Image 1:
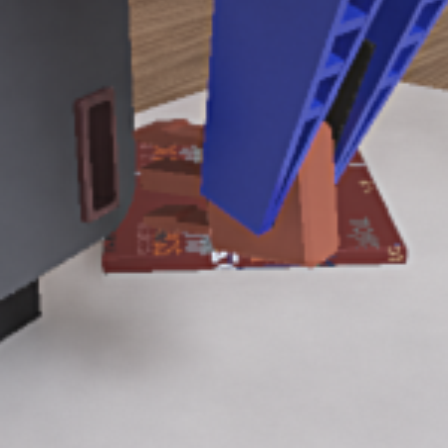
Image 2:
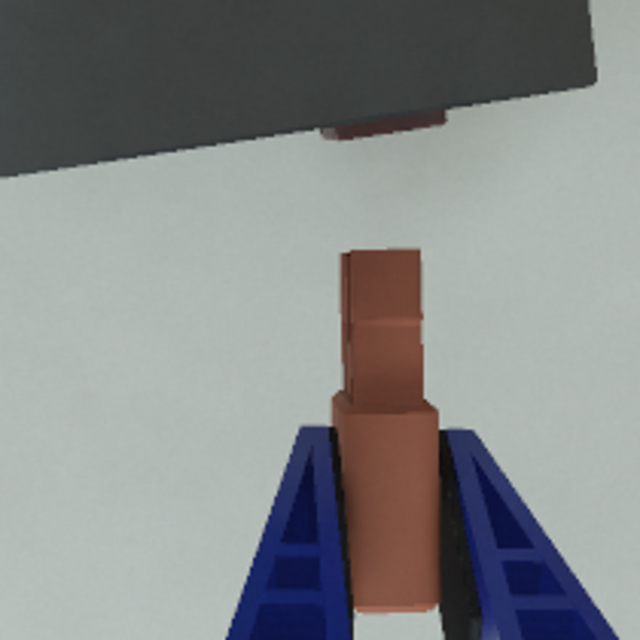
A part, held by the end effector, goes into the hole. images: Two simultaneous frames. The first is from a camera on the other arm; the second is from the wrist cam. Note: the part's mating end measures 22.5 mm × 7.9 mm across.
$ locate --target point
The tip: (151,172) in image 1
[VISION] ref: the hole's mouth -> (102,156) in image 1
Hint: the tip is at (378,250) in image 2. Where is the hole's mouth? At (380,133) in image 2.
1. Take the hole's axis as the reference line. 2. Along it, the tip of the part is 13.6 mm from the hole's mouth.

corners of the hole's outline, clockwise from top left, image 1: (86,108), (110,98), (116,201), (93,213)
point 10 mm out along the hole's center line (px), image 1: (141,163)
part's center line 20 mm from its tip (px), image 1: (230,183)
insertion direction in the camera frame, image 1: [-0.85, -0.19, 0.50]
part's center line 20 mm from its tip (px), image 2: (381,418)
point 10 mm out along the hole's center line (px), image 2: (392,218)
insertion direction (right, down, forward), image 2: [-0.15, -0.97, -0.16]
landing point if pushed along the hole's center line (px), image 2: (362,135)
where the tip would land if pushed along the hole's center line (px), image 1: (96,163)

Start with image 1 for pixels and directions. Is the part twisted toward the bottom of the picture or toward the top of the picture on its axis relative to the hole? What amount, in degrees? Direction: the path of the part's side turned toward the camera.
0°

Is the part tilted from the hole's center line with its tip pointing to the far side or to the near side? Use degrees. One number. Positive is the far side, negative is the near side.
8

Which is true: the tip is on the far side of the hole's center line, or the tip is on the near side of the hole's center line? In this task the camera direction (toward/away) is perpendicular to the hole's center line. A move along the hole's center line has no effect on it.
near side

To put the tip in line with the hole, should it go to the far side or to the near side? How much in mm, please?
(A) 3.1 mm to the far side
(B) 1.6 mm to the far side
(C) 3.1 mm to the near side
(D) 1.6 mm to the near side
B

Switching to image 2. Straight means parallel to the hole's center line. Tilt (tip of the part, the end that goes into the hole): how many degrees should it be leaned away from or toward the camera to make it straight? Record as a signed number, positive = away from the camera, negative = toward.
-6°
